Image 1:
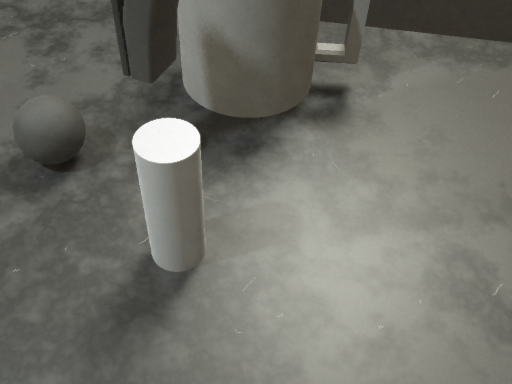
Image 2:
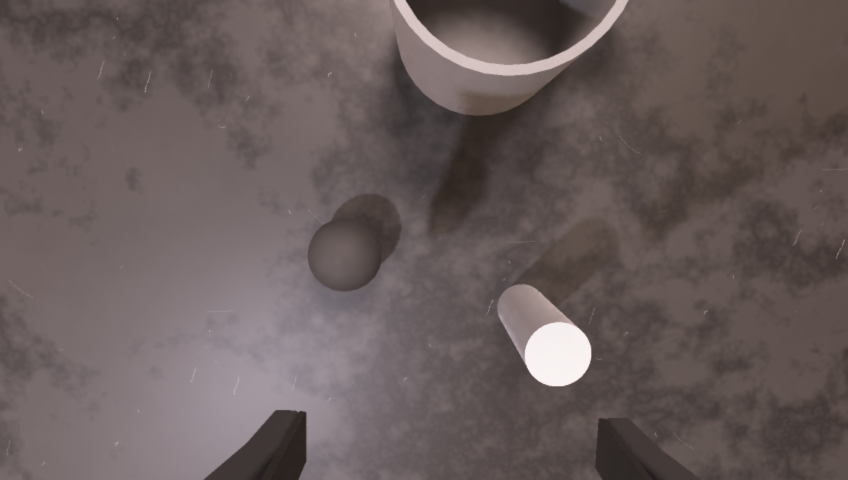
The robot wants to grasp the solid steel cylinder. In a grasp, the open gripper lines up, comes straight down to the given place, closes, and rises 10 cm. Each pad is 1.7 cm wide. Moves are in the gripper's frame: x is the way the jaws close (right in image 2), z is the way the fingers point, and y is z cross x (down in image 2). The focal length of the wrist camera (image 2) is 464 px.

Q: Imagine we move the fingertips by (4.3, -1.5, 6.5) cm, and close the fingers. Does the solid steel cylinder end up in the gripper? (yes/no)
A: yes

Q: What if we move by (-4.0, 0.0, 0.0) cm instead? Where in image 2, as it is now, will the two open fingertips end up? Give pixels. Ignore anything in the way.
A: (178, 432) and (467, 439)

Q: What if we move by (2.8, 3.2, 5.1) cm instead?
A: (402, 443) and (613, 448)
